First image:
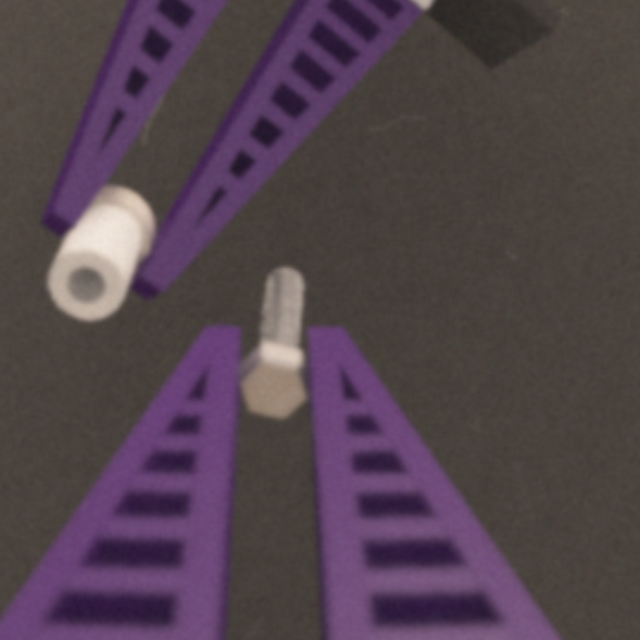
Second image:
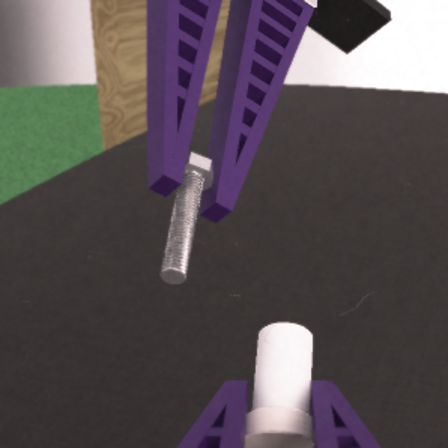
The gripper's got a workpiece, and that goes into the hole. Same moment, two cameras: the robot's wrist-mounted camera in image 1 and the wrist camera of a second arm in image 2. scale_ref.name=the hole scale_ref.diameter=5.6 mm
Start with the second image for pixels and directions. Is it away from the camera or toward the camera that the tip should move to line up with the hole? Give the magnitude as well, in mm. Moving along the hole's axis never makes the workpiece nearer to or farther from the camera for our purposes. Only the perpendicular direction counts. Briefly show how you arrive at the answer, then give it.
The second image: tip at (172, 276), hole at (285, 335)
The first image: tip at (285, 283), hole at (86, 285)
Let g be the gap along the axis, d the offset away from the second image's camera, and s the offset to the right in the second image
s ≈ -22.8 mm
In the second image it looks 9.3 mm out along the axis: 0.86 g - 0.5 d - 0.04 s = 9.3
In the first image it looks -11.2 mm out along the axis: 0.42 g + 0.9 d - 0.14 s = -11.2
Solving: g = 0.4 mm, d = -16.2 mm
Final answer: Away, 16.2 mm

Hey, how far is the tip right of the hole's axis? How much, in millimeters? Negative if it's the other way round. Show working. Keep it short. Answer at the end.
Tip at (172, 276), hole at (285, 335)
Gap along the axis ≈ 0.3 mm
Pushed straight in, it lands at (172, 278)
Its miss has a component of 118.9 px left
Scale that way ≈ 5.21 px/mm
Offset = 118.9 / 5.21 = 22.8 mm
Final answer: -22.8

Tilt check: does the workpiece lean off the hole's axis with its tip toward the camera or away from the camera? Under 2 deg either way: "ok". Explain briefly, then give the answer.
Tip at (172, 276)
20 mm back along its center line: (188, 198)
If it were straight, that would be at (187, 194)
The difference has a component of 3.6 px away from the camera
At about 3.24 px/mm, that's 3.6 / 3.24 = 1.1 mm
Its rear end leans asin(1.1 / 20) = 3° that way, so its tip points toward the camera
Final answer: Toward

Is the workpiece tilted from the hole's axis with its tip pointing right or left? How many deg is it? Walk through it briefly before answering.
Tip at (172, 276)
20 mm back along its center line: (188, 198)
If it were straight, that would be at (187, 194)
The difference has a component of 0.7 px right
At about 5.0 px/mm, that's 0.7 / 5.0 = 0.1 mm
Its rear end leans asin(0.1 / 20) = 0° that way
Final answer: 0 deg
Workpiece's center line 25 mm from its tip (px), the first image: (275, 372)
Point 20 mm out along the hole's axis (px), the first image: (59, 347)
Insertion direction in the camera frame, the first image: [0.01, -0.36, 0.93]
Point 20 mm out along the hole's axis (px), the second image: (291, 255)
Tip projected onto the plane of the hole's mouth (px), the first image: (285, 282)

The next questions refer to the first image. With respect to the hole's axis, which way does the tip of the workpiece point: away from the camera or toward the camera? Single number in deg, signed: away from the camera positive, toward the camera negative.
-3
